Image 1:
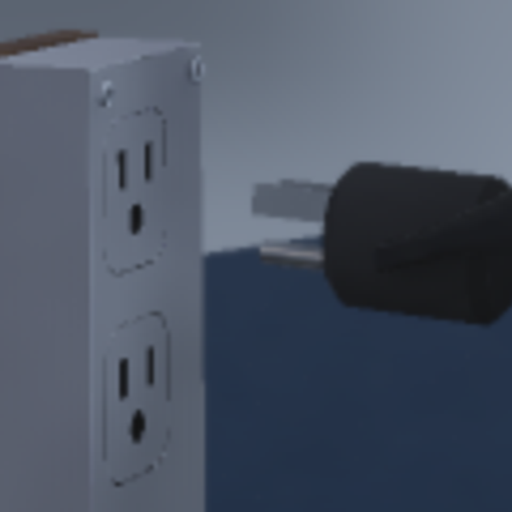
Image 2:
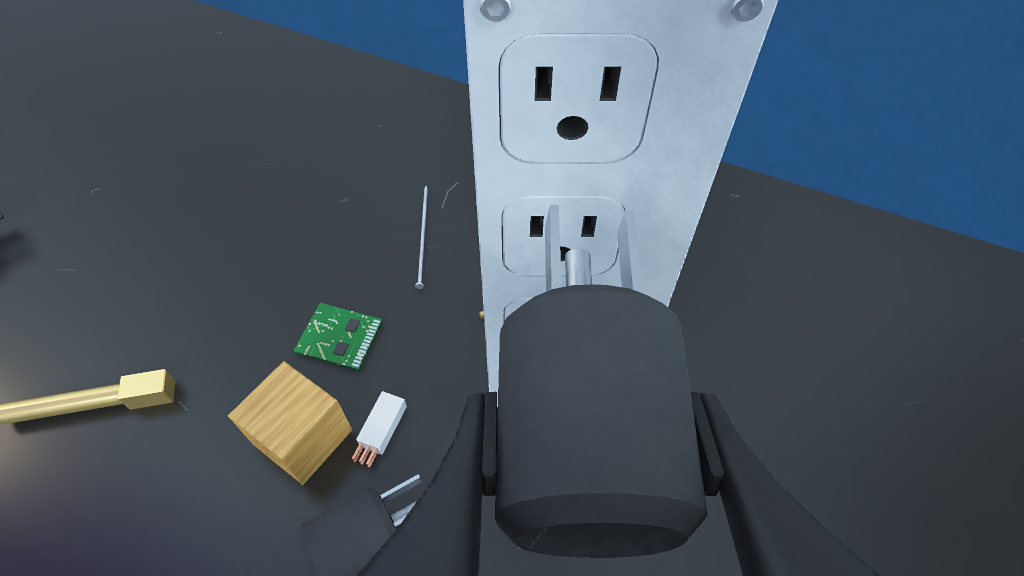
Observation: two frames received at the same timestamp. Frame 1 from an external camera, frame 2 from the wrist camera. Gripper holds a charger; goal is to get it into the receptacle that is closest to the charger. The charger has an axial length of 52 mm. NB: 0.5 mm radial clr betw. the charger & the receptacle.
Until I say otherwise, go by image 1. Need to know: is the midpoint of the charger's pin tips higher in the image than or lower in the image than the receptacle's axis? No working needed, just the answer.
Lower
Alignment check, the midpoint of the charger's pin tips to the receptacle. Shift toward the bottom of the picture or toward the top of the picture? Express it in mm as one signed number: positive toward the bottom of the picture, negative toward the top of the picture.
-4.3
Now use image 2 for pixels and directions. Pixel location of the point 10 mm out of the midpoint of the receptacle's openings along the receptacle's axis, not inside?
[577, 140]
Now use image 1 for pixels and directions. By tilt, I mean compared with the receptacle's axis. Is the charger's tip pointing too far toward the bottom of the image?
No
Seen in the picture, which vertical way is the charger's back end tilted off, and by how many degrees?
Down, 2°
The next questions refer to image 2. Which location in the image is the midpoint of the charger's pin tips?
[583, 235]
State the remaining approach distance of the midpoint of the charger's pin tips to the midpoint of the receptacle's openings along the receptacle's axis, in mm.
29.2 mm
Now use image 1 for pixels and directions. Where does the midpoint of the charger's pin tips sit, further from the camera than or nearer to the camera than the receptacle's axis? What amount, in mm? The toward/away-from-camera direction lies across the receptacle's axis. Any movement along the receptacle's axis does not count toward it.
1.1 mm further
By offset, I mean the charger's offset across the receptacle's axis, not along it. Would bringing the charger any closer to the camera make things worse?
No
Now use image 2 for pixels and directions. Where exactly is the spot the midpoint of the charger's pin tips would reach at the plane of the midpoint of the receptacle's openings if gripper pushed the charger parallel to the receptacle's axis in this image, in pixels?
[574, 122]
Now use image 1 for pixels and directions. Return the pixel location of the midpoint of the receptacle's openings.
[135, 190]
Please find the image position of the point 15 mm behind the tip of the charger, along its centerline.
[332, 230]
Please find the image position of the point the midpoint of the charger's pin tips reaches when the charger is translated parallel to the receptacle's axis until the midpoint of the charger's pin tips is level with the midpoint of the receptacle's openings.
[136, 212]
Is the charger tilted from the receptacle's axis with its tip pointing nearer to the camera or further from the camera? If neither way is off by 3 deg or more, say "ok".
ok
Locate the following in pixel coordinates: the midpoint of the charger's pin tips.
[264, 222]
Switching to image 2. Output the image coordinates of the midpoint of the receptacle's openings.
[574, 105]
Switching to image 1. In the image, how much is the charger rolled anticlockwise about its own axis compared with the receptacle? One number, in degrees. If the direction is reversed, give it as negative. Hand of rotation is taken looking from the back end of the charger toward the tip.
-5
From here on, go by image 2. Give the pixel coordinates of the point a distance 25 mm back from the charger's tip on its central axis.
[590, 363]
